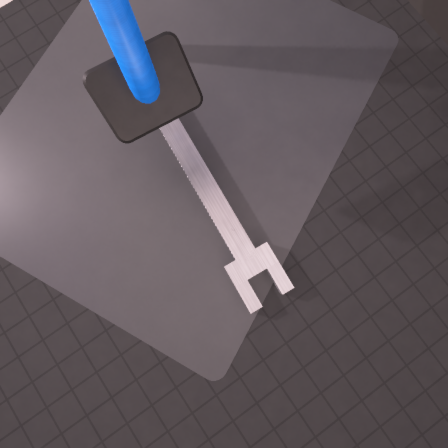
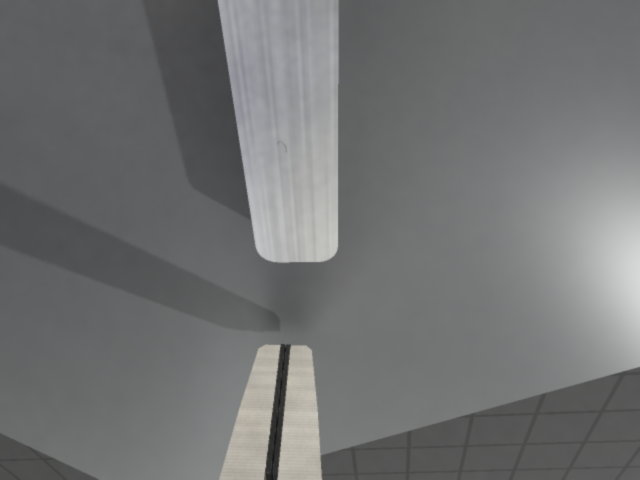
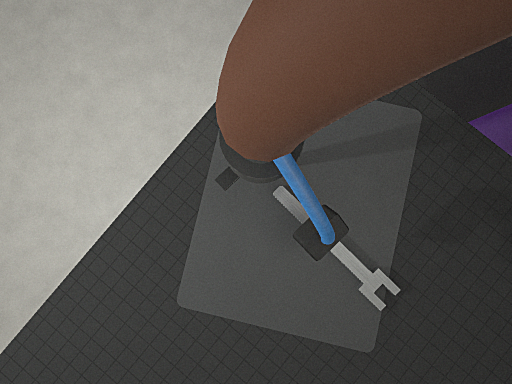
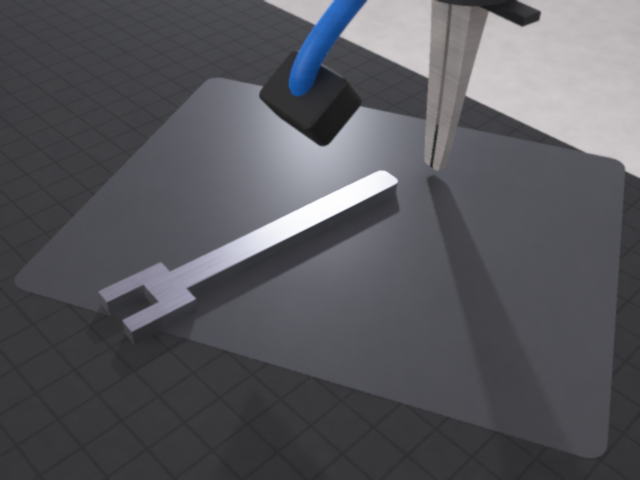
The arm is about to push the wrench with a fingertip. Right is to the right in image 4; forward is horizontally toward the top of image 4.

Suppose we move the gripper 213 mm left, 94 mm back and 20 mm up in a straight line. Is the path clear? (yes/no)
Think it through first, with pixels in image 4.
Path of the gripper's tip: (434, 166) to (90, 222)
Height above the table: 5 mm to 25 mm
After 36 mm, a finger hits the wrench at (392, 177).
Answer: no
